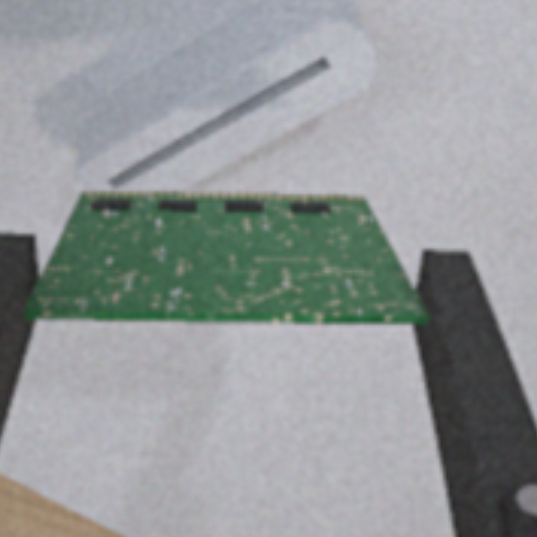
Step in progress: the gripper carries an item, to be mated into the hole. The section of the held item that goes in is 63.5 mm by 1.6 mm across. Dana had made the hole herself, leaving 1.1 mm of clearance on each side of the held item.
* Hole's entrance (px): (214, 125)
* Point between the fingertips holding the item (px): (227, 277)
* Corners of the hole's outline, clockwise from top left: (106, 181), (324, 56), (332, 67), (114, 190)
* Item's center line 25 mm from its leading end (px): (224, 230)
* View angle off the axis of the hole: 33°
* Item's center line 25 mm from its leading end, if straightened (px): (230, 270)
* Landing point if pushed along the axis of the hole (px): (216, 120)
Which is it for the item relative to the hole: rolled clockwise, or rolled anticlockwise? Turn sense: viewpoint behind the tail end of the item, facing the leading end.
Clockwise
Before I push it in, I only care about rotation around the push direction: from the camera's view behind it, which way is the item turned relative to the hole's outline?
Clockwise
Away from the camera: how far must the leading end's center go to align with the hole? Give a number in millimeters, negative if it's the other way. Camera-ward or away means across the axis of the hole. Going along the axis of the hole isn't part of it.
1.3
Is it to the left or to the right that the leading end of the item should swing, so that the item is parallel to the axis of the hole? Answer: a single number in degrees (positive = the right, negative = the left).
-1
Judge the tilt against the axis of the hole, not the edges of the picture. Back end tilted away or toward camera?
toward
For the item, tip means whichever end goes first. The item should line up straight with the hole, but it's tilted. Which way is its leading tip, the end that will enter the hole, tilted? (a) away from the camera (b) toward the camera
a
